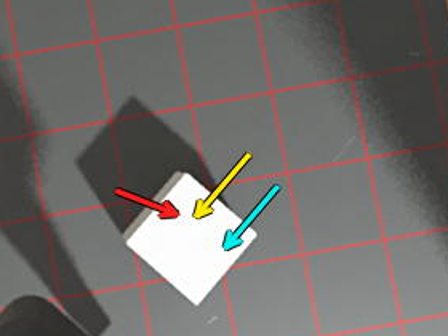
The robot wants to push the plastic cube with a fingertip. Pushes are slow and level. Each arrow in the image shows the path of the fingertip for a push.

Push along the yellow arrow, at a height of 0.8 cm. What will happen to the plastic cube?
It slides along with almost no turn.
